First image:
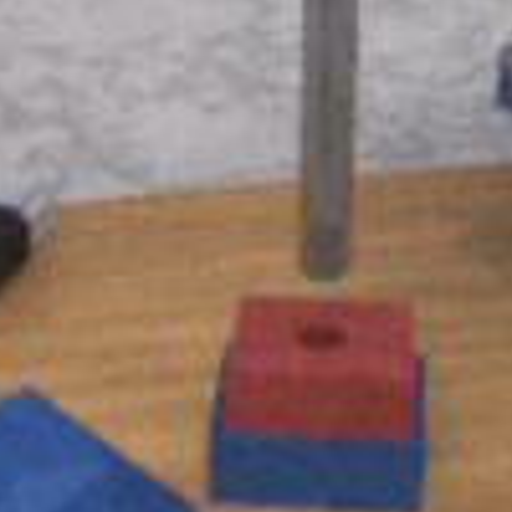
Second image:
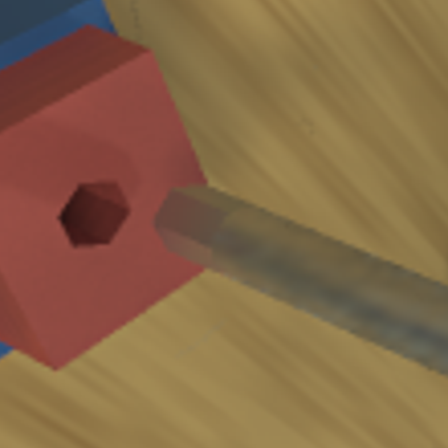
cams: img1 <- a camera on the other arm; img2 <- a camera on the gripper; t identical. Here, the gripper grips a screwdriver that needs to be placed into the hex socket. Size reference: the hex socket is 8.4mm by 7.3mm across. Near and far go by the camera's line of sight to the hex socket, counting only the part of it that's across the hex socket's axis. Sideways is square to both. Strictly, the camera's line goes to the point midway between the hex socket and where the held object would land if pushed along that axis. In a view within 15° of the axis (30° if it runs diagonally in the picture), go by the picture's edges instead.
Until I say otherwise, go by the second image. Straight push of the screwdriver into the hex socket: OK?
No. Twist the screwdriver 3° clockwise, as seen from its rear end. Move the screwdriver 4 mm down in the image and 2 mm towards the camera. Then guide it straight in.
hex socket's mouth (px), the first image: [321, 338]
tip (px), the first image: [323, 273]
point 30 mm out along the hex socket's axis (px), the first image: [331, 159]
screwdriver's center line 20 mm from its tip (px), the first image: [326, 153]
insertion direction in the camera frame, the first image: [-0.04, 0.79, 0.61]
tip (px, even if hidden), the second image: [183, 215]
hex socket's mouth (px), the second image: [95, 214]
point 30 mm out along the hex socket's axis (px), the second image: [285, 304]
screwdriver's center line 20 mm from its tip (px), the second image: [310, 271]
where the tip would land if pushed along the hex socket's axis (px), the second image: [129, 190]
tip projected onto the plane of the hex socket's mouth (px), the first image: [321, 324]

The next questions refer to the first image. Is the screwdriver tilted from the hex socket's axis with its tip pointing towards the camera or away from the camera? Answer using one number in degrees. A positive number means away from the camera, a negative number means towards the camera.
0
